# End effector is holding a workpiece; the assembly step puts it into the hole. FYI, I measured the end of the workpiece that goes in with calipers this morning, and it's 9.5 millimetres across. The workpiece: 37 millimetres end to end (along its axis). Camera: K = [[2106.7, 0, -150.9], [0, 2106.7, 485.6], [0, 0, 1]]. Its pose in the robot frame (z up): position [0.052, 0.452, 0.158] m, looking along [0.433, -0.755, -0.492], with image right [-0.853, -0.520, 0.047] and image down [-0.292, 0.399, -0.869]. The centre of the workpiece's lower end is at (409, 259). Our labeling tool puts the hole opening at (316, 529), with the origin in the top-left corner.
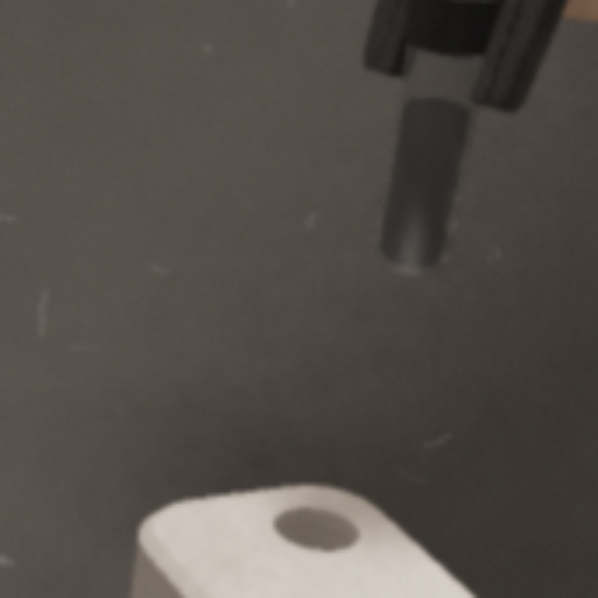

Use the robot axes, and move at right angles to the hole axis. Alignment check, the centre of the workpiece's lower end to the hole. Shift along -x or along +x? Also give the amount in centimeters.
+x, 0.33 cm
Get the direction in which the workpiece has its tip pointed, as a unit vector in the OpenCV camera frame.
[-0.01, 0.83, 0.56]
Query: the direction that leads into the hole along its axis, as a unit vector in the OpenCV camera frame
[-0.05, 0.87, 0.49]
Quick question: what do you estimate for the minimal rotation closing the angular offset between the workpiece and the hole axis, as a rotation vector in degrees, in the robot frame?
[5, 1, 0]
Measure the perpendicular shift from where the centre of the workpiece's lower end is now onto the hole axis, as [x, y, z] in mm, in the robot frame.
[3.3, 8.7, 0.0]
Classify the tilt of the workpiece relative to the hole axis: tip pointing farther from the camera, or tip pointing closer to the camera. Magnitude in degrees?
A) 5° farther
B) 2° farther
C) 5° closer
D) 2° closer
A
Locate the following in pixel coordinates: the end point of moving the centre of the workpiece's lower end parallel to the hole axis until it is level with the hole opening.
(361, 510)
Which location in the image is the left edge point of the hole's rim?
(272, 521)
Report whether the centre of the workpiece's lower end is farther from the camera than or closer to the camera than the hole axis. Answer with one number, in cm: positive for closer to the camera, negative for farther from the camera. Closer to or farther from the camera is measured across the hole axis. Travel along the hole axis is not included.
-0.75
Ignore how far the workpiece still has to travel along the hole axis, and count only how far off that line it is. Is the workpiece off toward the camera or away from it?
away
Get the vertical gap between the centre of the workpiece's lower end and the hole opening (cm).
3.70 cm
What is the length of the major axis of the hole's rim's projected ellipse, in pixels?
89 px
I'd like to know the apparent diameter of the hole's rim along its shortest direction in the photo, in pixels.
42 px
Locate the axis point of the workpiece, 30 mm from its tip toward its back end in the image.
(450, 36)
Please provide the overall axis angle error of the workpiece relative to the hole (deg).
5°
